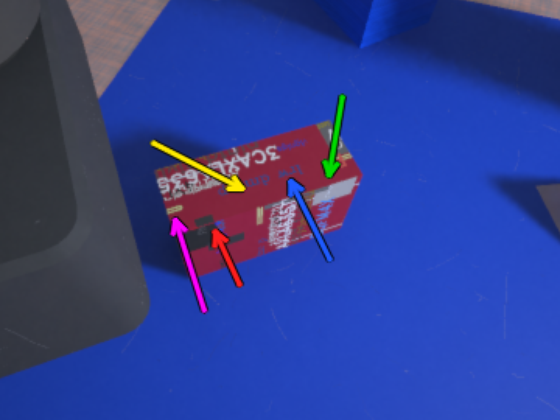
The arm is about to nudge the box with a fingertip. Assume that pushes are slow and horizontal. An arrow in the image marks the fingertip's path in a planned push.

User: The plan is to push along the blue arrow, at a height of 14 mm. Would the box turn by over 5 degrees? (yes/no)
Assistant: yes
